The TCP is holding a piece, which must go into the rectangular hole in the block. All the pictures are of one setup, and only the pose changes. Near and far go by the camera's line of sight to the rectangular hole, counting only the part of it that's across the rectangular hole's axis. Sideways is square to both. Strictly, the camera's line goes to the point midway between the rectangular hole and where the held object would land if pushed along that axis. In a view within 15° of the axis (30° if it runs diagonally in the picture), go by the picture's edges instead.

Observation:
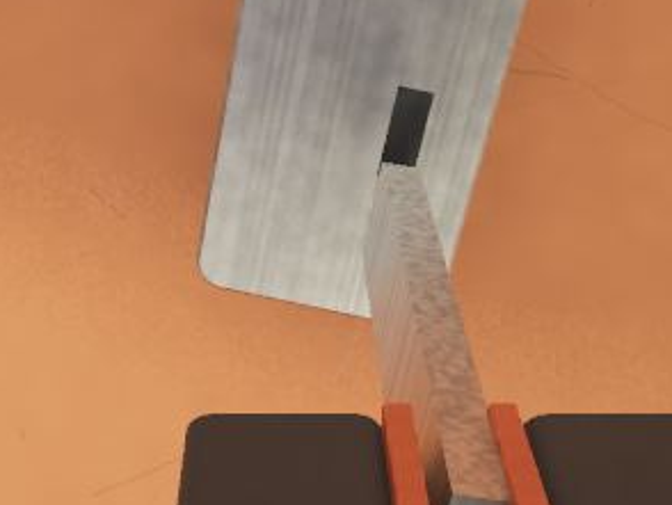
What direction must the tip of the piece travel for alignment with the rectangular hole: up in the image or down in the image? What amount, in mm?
Up, 4 mm

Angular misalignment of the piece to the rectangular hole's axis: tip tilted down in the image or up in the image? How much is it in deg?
Up, 7°

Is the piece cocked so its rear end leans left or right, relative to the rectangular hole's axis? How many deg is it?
Right, 4°

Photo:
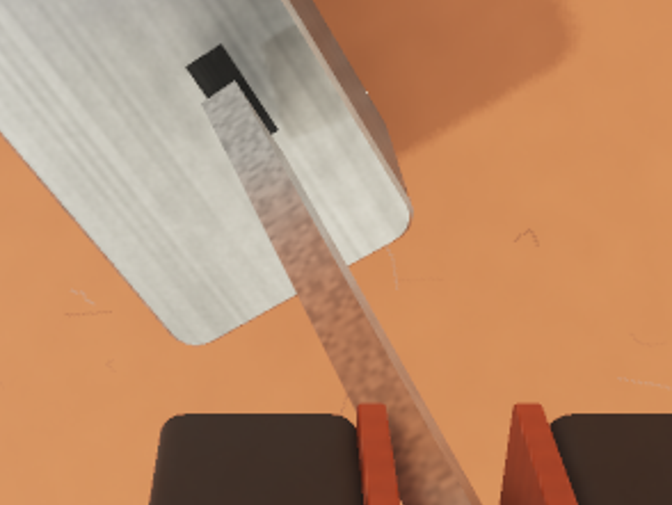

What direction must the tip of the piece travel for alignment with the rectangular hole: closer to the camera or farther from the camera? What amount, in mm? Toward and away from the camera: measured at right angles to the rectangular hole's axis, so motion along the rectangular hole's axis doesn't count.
Closer, 1 mm

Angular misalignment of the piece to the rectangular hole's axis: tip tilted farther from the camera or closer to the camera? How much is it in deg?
Closer, 7°

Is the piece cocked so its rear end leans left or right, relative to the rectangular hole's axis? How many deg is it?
Right, 13°

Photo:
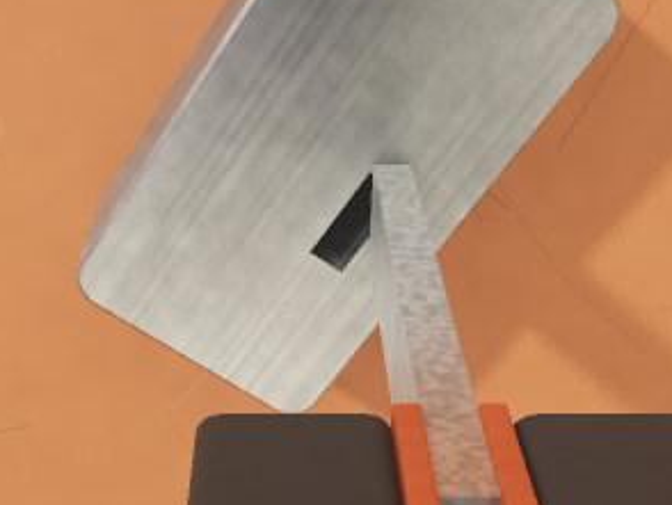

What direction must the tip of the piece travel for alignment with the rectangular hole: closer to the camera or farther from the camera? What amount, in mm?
0 mm

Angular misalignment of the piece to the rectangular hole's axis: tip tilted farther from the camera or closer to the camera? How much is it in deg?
Closer, 2°

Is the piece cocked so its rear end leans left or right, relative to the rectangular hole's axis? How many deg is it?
Left, 3°

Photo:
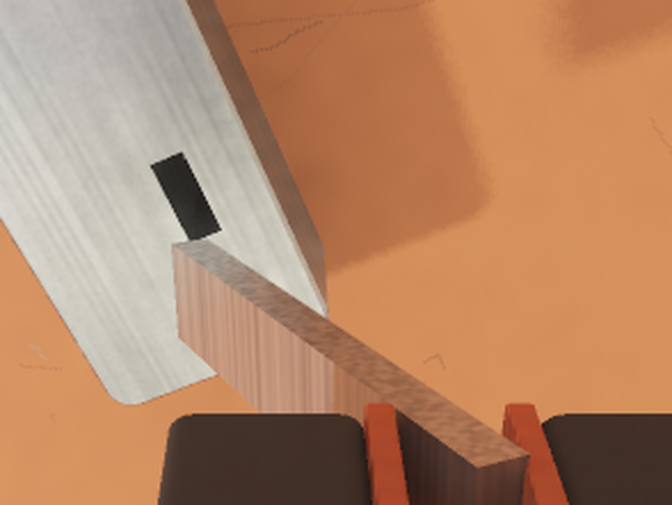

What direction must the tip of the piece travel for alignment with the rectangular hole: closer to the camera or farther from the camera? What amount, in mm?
Closer, 2 mm

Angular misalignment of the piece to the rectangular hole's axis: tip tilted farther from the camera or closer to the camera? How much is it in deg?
Farther, 14°

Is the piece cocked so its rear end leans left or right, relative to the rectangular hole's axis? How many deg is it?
Right, 22°

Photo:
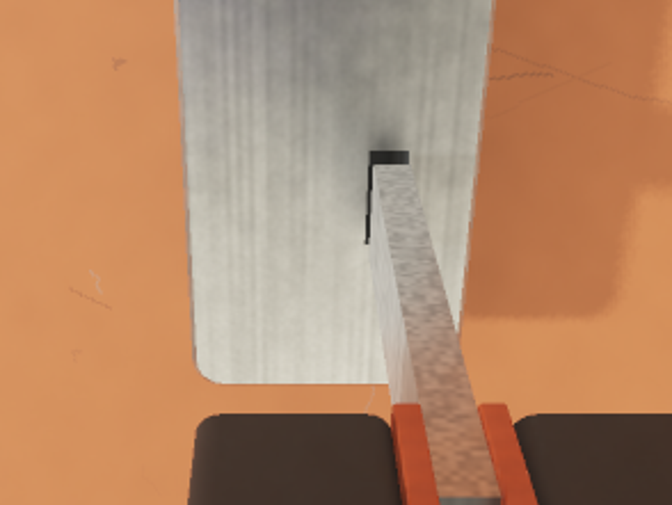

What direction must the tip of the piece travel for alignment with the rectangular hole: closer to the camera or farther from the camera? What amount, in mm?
0 mm

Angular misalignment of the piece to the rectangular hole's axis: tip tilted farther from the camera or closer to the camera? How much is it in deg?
0°

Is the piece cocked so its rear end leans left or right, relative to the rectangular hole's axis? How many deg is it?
0°

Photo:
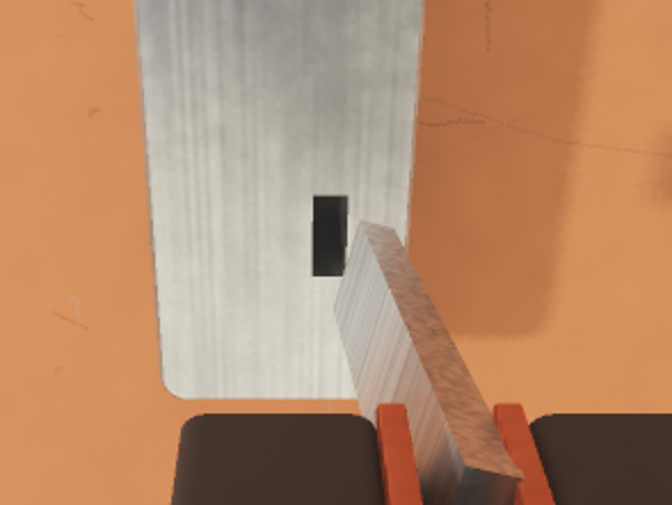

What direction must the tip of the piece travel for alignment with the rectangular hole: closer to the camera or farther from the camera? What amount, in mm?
Farther, 3 mm

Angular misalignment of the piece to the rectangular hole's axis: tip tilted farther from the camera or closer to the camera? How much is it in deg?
Farther, 8°

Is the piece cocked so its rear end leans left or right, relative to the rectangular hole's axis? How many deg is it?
Right, 4°

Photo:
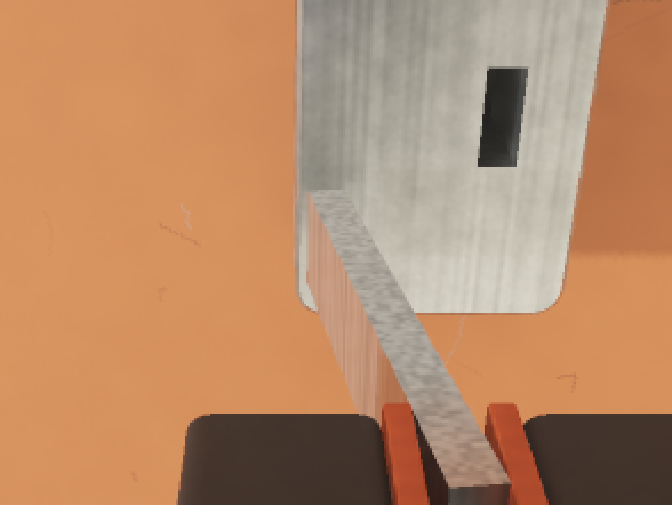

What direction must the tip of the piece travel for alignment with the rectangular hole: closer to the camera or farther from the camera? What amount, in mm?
Closer, 4 mm

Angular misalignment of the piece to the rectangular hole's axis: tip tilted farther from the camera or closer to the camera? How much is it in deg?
Farther, 1°

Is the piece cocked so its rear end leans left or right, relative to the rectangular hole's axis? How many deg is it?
Right, 8°

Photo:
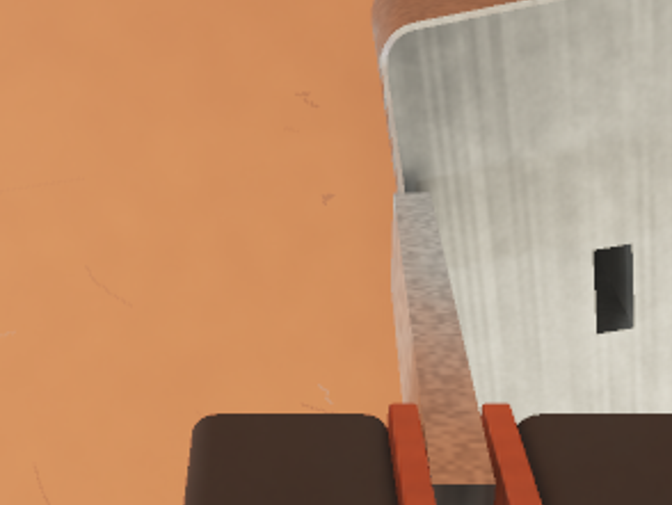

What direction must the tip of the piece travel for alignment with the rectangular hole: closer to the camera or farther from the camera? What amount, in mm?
Farther, 16 mm

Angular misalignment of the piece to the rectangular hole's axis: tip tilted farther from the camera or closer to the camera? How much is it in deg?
Farther, 4°

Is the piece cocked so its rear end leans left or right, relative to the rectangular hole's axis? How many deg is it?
0°
